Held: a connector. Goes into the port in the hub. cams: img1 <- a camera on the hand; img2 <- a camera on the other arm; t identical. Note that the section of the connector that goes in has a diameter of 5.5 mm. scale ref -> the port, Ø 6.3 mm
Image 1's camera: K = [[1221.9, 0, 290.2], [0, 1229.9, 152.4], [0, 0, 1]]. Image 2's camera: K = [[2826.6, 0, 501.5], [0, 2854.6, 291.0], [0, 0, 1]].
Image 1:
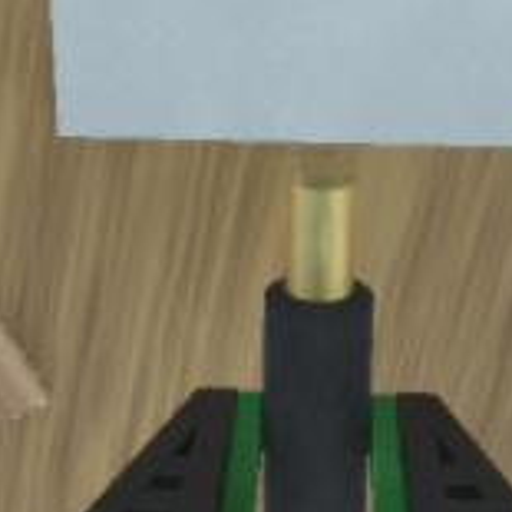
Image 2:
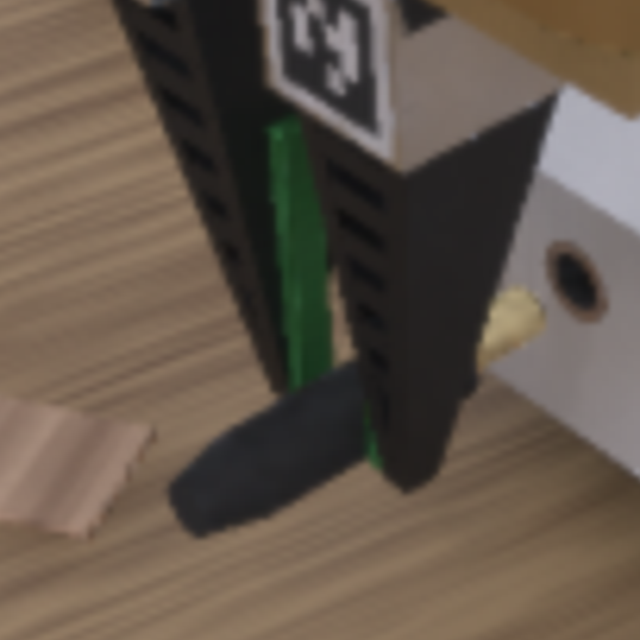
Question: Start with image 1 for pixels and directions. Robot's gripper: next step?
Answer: It's lined up and straight, so push it straight in.
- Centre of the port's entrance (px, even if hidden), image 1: x=323, y=95
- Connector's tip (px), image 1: x=322, y=168
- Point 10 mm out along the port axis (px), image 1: x=320, y=216
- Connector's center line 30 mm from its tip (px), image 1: x=314, y=495
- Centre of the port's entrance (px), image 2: x=575, y=282
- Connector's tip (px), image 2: x=532, y=307
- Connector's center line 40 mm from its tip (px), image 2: x=209, y=495
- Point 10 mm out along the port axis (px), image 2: x=501, y=325
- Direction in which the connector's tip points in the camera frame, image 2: [0.75, -0.43, 0.51]
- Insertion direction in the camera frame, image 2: [0.75, -0.43, 0.51]
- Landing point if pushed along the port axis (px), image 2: x=575, y=282
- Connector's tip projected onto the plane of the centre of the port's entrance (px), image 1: x=323, y=95

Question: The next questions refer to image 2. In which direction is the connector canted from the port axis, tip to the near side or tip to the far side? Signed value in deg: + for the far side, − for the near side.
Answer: 0.0
